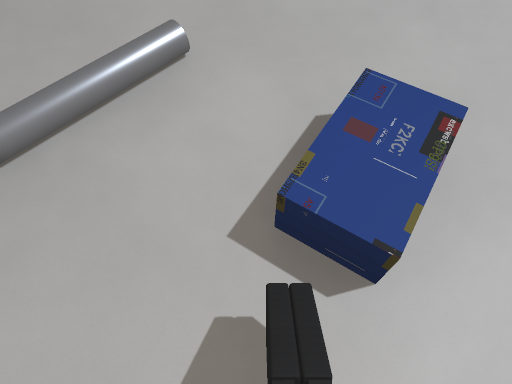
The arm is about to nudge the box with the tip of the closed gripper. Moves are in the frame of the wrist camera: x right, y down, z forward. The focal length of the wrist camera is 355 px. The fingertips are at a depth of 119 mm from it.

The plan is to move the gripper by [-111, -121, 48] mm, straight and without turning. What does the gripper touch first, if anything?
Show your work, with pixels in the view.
Path of the gripper's tip: [287, 310] to [43, 19]
Height above the table: 18 mm to 39 mm
Nothing is in the way.
Answer: Nothing

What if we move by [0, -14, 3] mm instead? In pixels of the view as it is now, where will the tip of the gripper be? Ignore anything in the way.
[287, 265]

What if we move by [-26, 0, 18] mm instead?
[216, 294]

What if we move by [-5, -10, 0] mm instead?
[273, 280]

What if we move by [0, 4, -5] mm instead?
[289, 325]

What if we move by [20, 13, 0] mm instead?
[348, 349]

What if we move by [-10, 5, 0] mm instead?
[258, 325]
